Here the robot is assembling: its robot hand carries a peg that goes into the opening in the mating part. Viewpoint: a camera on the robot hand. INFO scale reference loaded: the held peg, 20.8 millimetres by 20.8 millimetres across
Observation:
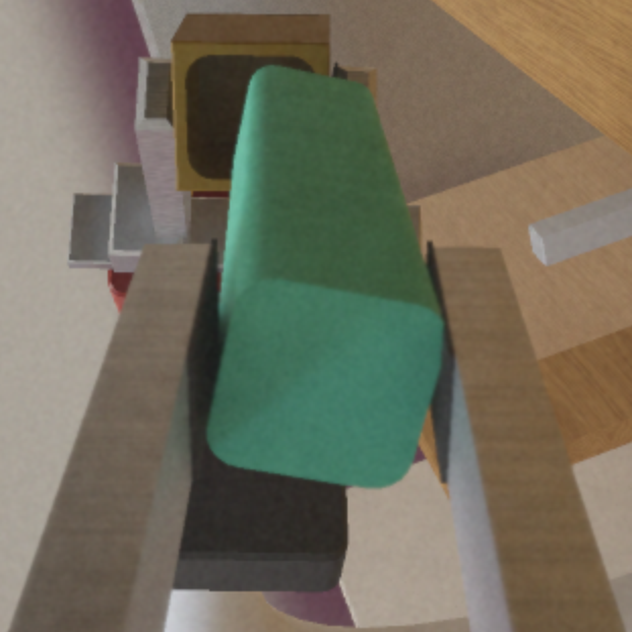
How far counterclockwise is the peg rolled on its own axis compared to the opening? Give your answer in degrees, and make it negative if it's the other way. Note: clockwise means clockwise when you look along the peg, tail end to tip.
-12
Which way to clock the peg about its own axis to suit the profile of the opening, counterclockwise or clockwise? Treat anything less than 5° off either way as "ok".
counterclockwise
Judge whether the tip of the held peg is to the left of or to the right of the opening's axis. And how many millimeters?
9.1 mm right
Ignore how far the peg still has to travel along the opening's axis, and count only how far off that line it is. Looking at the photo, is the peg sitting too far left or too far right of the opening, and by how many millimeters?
Too far right, 9.1 mm
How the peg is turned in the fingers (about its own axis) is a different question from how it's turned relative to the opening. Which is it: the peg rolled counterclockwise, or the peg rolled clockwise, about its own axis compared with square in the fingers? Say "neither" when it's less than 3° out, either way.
clockwise
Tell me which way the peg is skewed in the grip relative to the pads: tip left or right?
left
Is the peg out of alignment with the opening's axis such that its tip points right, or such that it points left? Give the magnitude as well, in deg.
2° left
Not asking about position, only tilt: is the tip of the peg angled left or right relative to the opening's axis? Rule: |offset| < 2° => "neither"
left
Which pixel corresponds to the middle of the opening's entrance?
(251, 118)
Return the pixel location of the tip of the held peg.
(303, 133)
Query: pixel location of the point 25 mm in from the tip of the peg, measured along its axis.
(307, 183)
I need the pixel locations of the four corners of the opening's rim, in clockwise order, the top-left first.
(184, 54), (316, 56), (315, 180), (188, 179)
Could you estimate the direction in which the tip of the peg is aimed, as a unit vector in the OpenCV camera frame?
[-0.04, -0.34, 0.94]
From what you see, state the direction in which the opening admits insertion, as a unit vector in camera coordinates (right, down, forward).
[0.01, -0.35, 0.94]
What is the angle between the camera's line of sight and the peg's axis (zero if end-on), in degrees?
17
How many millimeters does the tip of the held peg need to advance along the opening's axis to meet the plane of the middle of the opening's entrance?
6.4 mm
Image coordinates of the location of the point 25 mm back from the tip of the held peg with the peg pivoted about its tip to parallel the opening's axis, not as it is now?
(300, 184)
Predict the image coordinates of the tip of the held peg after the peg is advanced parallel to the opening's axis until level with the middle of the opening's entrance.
(304, 122)
